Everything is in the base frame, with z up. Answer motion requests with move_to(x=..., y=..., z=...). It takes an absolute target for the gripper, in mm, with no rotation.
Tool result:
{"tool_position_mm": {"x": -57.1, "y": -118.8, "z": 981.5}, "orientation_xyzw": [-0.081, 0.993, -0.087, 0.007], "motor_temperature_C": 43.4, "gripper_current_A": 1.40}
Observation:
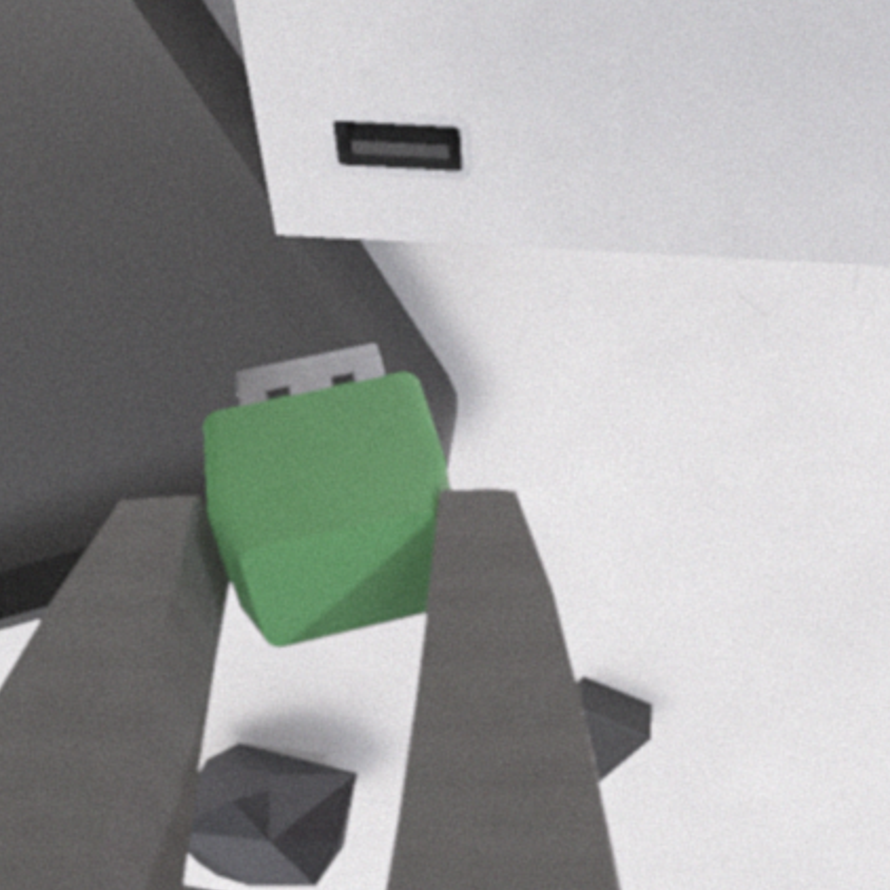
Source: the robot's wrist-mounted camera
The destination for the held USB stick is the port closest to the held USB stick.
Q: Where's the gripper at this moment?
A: {"x": -57.1, "y": -118.8, "z": 981.5}
